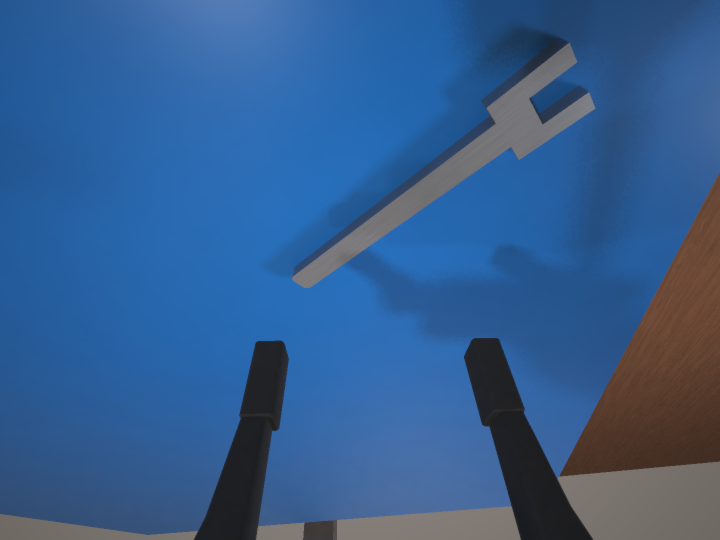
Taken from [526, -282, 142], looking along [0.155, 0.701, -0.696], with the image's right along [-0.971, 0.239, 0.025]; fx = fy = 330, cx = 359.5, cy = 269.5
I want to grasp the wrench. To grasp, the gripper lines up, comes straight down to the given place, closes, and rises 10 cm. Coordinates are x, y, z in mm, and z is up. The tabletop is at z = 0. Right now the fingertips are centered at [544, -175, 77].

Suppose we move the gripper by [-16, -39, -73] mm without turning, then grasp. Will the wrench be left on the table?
Yes

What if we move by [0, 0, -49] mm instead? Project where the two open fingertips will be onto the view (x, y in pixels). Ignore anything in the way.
[300, 258] and [441, 257]

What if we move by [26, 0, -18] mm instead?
[234, 321] and [394, 319]

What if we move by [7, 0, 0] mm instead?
[269, 353] and [447, 350]

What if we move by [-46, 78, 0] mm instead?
[430, 413] and [559, 410]

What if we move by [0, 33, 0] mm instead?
[316, 388] and [467, 385]

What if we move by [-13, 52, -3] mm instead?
[355, 394] and [494, 392]

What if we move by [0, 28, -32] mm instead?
[317, 320] and [451, 319]
